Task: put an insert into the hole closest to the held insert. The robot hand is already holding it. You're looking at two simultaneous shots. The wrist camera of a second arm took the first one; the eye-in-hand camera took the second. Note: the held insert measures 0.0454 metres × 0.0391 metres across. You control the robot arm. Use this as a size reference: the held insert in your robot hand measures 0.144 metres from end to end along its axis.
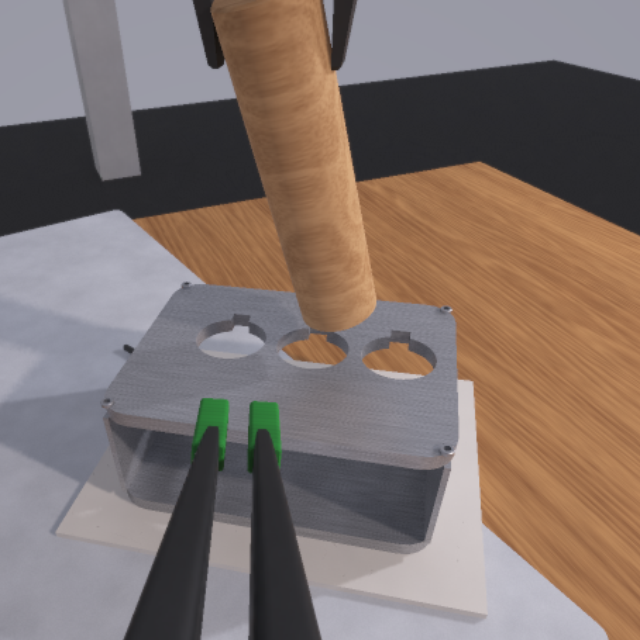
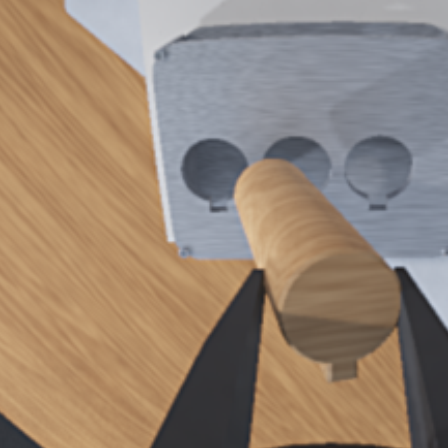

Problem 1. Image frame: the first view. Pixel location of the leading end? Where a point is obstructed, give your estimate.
(339, 308)
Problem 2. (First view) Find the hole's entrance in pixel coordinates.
(312, 347)
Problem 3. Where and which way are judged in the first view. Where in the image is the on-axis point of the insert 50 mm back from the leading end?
(318, 223)
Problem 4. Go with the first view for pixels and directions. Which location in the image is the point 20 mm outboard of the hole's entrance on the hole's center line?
(313, 315)
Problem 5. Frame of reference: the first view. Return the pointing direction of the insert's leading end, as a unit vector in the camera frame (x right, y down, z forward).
[0.29, 0.65, 0.71]
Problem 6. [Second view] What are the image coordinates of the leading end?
(271, 194)
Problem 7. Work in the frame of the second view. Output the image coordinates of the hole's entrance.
(296, 169)
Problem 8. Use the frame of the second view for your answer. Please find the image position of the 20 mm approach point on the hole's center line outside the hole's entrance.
(294, 183)
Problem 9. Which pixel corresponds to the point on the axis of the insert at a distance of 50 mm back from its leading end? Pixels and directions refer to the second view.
(287, 221)
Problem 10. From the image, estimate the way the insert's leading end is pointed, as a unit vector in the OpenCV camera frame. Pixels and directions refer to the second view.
[-0.21, -0.38, 0.90]
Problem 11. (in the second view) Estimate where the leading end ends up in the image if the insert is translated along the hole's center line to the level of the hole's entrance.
(274, 177)
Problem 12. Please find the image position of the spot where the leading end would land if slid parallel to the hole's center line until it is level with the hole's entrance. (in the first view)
(336, 344)
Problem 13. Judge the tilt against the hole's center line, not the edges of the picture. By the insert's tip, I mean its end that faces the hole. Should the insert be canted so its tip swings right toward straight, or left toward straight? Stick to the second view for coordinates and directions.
Right
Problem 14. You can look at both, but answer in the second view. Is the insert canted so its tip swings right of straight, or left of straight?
Left
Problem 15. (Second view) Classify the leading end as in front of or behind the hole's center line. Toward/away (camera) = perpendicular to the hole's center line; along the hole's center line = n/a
Behind
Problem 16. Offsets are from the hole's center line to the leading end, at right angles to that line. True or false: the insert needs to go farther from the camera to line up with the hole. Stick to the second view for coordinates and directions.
False
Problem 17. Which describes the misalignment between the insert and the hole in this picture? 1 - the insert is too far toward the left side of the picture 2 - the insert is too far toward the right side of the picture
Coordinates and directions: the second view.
1
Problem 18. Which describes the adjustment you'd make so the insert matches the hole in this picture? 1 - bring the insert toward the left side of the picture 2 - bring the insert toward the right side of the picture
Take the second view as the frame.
2
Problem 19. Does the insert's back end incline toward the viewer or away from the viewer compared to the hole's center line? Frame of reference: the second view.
Toward
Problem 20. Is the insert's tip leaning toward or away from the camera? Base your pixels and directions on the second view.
It's leaning away from the camera.
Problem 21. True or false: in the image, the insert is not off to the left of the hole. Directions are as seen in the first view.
True
